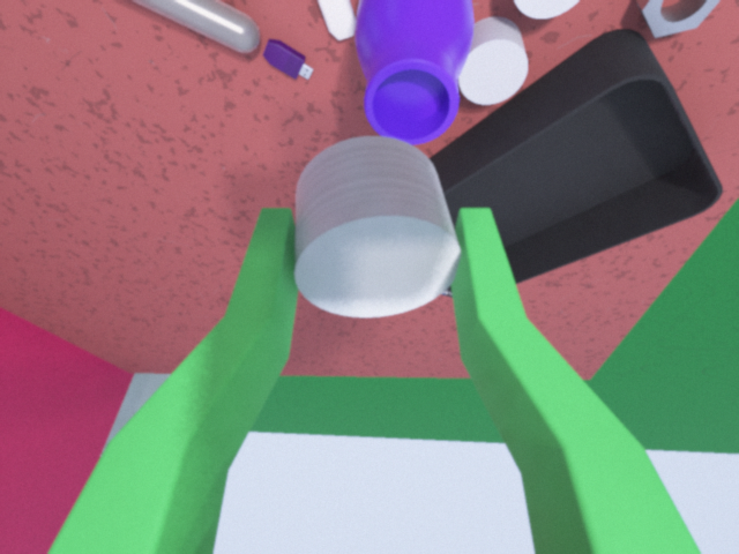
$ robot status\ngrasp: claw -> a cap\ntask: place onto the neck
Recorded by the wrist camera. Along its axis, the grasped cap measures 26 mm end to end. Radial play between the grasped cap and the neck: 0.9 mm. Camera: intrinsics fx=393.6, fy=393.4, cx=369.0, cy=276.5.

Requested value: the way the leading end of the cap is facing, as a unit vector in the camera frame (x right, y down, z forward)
[-0.10, -0.81, 0.58]
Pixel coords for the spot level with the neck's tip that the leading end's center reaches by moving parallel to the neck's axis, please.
(379, 97)
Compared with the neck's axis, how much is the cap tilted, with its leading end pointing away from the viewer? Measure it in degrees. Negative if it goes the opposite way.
+3
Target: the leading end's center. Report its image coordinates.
(367, 197)
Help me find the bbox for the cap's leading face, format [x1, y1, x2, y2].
[296, 135, 438, 243]
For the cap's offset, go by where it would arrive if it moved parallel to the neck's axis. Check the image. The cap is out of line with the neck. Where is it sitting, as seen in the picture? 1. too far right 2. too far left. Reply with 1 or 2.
2
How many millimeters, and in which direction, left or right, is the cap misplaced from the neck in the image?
11 mm, left
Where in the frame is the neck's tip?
(410, 107)
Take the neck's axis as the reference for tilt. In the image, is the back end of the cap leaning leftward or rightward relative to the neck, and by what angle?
Rightward, 10°
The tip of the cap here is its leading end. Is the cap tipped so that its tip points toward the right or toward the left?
Its tip points toward the left.
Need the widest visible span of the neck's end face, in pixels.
91
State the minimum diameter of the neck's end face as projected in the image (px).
82
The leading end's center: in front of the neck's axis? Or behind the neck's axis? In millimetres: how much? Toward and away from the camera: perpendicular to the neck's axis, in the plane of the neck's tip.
3 mm in front
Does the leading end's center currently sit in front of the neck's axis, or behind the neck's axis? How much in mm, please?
3 mm in front
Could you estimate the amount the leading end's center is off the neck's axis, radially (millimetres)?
11
